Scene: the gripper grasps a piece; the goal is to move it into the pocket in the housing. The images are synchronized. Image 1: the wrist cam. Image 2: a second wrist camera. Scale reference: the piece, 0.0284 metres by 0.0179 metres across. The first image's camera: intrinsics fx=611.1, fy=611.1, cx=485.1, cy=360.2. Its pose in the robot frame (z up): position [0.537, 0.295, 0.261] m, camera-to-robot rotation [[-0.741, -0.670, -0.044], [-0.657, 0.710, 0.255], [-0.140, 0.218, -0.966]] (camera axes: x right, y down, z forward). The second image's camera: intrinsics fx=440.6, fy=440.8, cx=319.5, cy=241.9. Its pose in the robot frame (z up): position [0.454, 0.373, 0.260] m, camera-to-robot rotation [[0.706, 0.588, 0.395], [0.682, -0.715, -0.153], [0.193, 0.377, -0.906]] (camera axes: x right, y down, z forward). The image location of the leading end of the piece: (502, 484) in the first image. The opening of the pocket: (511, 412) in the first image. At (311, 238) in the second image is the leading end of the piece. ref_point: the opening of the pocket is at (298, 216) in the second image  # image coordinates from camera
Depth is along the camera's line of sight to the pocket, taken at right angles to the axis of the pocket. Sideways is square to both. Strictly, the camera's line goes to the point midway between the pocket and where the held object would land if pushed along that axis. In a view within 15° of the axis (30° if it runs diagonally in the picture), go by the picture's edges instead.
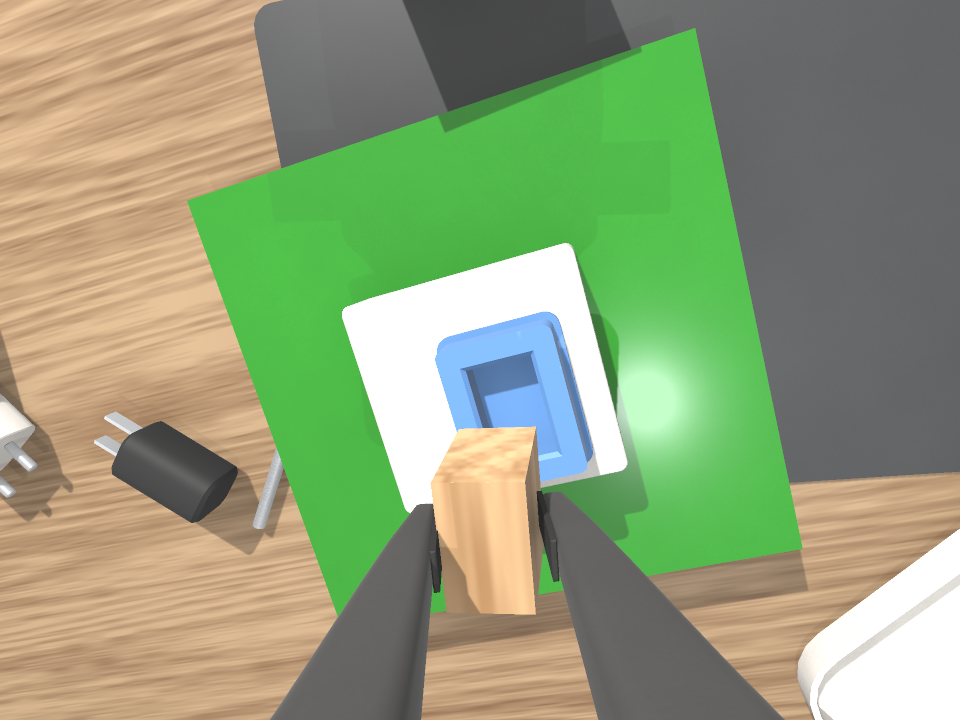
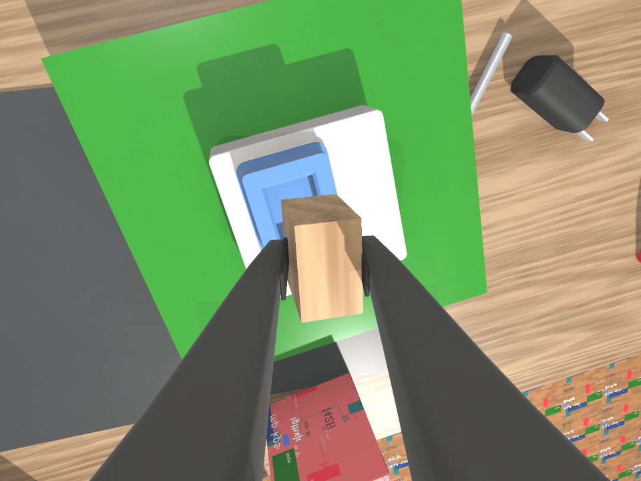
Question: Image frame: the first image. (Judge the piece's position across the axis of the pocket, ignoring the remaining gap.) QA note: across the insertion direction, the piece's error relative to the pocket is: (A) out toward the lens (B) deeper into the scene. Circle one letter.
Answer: B

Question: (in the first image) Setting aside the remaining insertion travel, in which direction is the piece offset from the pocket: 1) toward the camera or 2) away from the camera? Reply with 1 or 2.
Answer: 2

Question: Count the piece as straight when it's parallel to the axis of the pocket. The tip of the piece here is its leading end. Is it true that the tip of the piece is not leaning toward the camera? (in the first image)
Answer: No

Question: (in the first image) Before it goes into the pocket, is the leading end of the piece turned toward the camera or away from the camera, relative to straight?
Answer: toward

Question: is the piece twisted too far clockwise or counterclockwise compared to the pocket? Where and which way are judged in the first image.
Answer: clockwise

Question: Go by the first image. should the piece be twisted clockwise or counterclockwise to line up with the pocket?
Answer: counterclockwise

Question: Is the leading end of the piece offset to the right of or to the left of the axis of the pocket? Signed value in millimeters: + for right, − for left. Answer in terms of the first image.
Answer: 3

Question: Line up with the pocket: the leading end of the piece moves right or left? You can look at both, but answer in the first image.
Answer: Left
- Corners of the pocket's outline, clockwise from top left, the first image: (465, 372), (530, 355), (557, 452), (493, 466)
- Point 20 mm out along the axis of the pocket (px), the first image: (503, 435)
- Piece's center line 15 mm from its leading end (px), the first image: (493, 516)
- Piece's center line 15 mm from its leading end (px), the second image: (320, 255)
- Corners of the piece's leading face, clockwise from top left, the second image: (280, 199), (336, 193), (339, 274), (287, 281)
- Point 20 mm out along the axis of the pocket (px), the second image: (306, 234)
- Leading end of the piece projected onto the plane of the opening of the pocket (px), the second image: (294, 203)
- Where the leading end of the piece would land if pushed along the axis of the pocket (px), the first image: (517, 430)
